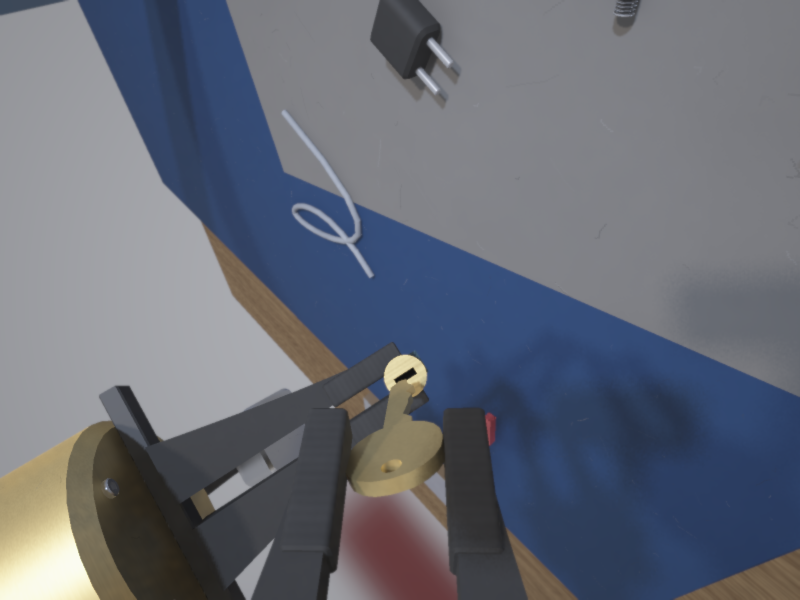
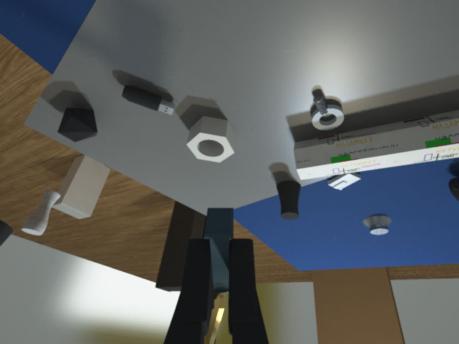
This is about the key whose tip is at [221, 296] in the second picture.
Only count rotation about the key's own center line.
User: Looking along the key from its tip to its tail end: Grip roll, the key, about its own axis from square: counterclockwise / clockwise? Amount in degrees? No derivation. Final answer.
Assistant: Clockwise, 16°
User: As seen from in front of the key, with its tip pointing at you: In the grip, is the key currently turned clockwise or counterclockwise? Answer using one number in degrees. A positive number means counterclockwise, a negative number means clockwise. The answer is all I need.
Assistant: -16
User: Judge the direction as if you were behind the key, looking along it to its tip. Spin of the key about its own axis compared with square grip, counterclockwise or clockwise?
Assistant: Counterclockwise
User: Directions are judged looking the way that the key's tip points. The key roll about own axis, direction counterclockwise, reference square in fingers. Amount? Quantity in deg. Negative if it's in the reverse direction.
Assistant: +16
